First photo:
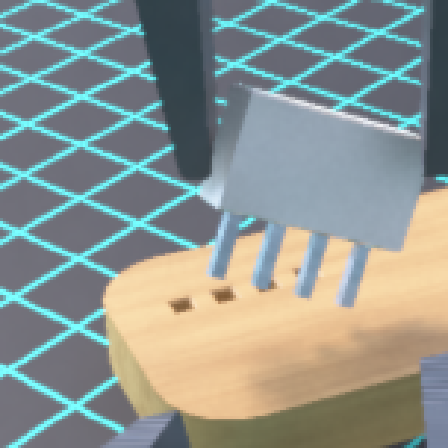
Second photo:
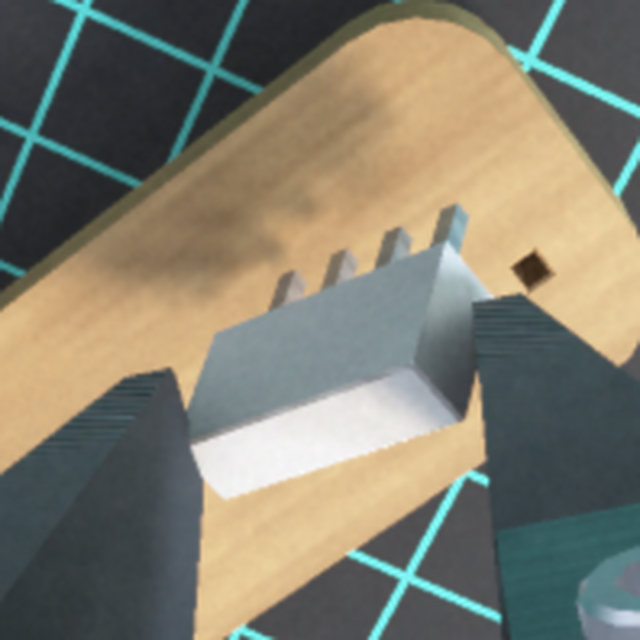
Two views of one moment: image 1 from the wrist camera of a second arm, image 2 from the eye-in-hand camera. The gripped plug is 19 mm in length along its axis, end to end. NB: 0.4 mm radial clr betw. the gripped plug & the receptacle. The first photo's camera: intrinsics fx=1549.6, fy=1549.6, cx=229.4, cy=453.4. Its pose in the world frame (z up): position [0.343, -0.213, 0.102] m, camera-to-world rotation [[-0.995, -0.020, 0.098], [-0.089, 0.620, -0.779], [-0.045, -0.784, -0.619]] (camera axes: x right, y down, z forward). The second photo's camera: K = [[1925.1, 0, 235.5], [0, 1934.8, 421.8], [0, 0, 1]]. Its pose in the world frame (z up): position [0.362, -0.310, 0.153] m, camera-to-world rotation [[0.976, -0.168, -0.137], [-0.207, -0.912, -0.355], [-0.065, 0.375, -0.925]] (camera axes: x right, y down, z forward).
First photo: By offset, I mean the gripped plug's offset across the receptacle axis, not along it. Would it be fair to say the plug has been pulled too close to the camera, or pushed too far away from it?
pulled

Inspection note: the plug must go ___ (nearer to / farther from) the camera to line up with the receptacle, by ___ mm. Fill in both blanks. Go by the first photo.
Farther from, 9.7 mm

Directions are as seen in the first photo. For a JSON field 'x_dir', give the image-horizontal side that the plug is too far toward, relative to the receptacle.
right

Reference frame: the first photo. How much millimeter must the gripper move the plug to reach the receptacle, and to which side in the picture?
3.7 mm to the left

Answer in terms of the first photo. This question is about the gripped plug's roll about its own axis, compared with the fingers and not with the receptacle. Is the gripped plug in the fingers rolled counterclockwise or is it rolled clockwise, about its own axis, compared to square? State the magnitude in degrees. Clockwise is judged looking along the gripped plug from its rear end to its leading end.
Counterclockwise, 24°

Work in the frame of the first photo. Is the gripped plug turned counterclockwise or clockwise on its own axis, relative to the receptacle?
Clockwise

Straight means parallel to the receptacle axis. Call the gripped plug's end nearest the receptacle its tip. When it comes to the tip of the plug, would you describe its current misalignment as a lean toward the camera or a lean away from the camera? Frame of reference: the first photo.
Toward

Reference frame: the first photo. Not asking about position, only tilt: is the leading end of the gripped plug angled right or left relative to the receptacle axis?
Left

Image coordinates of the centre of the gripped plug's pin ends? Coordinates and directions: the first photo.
[280, 291]

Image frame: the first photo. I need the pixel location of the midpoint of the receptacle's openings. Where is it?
[246, 288]

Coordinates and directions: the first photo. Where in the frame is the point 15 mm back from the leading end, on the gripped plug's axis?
[322, 153]

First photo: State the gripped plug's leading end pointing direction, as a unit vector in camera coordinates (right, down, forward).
[-0.28, 0.92, 0.27]

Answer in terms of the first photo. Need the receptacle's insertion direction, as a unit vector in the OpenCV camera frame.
[0.05, 0.78, 0.62]

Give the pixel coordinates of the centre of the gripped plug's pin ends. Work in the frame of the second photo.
[371, 247]

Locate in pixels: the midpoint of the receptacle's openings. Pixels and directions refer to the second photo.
[451, 327]

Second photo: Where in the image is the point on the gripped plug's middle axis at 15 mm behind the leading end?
[326, 391]

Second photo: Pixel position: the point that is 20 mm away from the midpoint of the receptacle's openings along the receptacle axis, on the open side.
[462, 422]

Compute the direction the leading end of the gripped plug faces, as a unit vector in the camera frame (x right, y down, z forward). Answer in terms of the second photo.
[0.26, -0.73, 0.63]

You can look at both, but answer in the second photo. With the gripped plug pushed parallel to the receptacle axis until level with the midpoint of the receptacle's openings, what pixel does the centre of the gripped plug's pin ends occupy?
[371, 225]

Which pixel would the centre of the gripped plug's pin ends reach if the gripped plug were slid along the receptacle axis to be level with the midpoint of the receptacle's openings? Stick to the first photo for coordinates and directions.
[281, 335]

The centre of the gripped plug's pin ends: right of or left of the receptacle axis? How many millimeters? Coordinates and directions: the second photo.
Left, 5.7 mm

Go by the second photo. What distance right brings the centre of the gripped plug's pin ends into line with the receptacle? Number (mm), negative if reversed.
5.7
